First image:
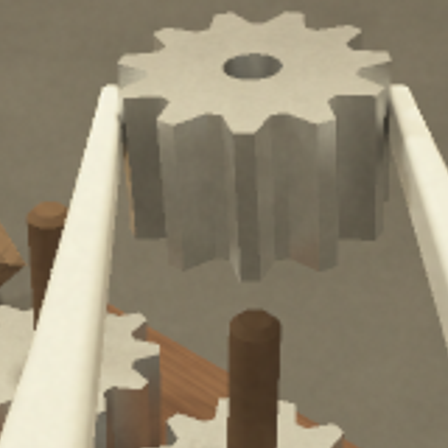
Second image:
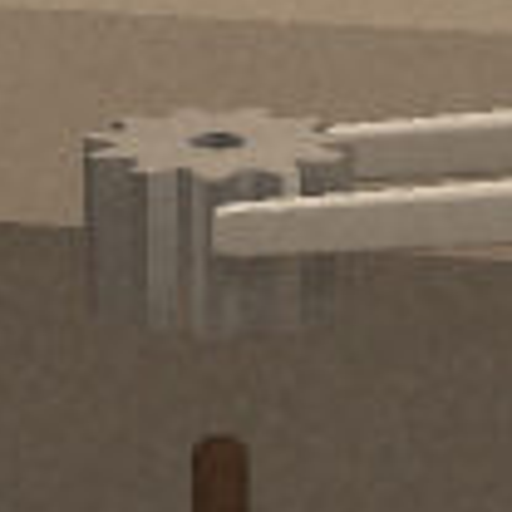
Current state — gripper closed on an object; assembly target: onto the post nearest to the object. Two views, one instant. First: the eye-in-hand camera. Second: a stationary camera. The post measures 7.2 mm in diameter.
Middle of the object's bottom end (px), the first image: [258, 205]
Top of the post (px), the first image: [255, 319]
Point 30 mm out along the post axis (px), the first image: [260, 127]
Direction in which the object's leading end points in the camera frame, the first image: [0.06, 0.89, 0.46]
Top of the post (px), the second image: [220, 439]
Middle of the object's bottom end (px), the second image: [218, 297]
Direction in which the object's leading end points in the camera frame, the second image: [0.00, 0.99, 0.13]
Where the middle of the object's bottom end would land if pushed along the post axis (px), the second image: [220, 440]
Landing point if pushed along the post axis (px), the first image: [254, 319]
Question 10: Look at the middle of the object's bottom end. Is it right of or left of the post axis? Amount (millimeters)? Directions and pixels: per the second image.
0.1 mm right
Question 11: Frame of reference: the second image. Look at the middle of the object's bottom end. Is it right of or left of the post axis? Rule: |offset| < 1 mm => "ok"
ok
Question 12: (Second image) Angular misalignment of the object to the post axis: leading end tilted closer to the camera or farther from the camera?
Farther
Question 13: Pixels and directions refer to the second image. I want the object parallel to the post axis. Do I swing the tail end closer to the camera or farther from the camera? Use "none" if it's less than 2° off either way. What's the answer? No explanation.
Farther
